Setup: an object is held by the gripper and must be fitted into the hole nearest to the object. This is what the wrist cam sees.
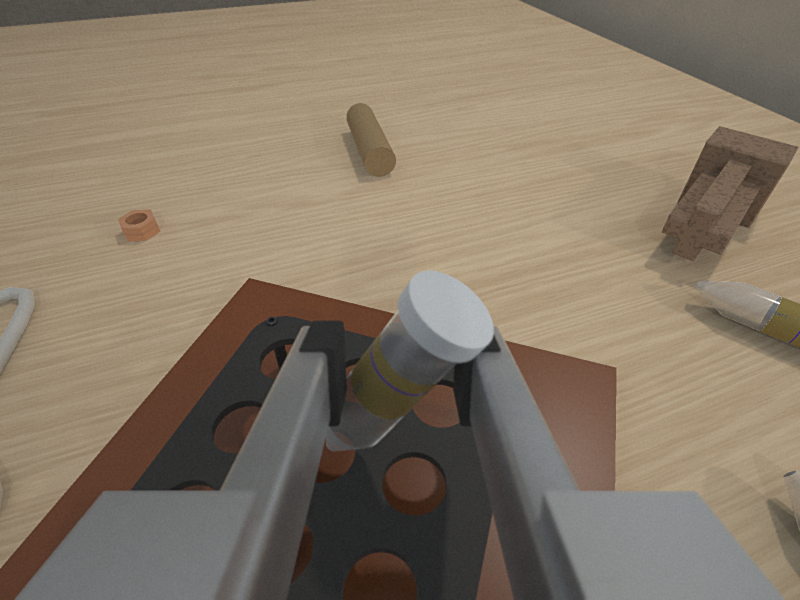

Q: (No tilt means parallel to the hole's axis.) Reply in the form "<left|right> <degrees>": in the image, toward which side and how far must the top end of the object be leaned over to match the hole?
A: left 27.8

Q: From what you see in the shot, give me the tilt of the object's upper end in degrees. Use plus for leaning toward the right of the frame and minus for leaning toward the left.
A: 27.8°

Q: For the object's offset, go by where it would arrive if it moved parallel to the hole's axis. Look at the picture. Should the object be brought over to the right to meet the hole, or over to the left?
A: left

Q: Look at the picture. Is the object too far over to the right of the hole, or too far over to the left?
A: right
